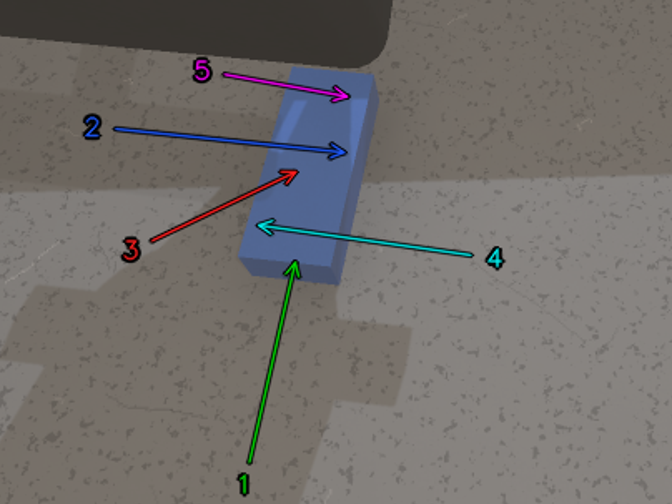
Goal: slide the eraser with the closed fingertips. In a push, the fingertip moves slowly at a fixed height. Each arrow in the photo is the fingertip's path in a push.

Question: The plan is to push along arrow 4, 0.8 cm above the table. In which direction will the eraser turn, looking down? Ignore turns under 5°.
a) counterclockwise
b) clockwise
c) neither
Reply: b

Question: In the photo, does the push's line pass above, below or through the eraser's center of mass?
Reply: Below it

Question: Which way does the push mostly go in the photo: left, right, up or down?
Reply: left

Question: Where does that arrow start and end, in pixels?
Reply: From [471, 255] to [258, 225]
